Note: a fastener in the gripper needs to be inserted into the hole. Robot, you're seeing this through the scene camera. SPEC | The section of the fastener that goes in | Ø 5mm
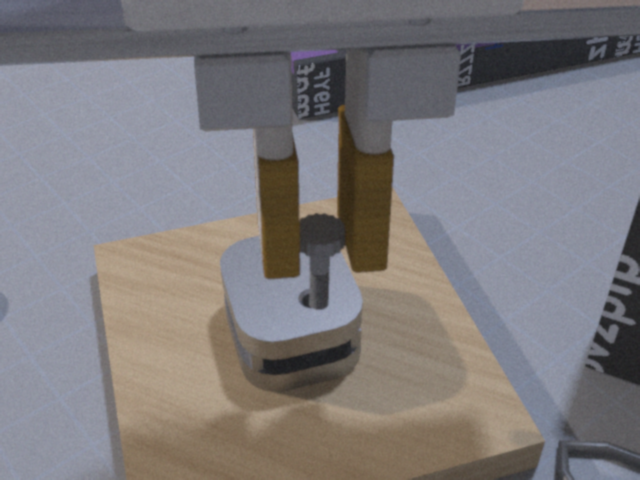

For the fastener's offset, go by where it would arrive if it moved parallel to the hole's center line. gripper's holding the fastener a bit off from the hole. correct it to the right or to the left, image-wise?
to the left
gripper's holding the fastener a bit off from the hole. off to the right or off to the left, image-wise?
to the right
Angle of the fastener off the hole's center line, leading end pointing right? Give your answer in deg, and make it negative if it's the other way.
-1
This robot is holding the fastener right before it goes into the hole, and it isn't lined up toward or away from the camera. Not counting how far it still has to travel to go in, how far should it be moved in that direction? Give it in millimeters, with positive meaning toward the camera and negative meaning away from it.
-17 mm
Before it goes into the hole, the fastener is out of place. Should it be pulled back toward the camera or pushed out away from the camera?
Pushed out
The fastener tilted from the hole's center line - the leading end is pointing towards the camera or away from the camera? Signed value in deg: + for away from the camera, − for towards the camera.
-2
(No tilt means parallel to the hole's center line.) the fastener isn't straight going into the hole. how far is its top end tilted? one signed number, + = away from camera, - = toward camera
+2°
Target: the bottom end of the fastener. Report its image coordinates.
(318, 303)
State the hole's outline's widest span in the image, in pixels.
21 px
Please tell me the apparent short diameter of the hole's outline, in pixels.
15 px
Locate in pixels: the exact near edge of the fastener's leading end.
(319, 310)
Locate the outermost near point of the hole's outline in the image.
(312, 306)
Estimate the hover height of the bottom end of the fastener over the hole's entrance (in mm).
15 mm
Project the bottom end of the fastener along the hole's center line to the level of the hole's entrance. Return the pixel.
(319, 344)
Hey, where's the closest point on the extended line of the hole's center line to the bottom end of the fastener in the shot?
(311, 257)
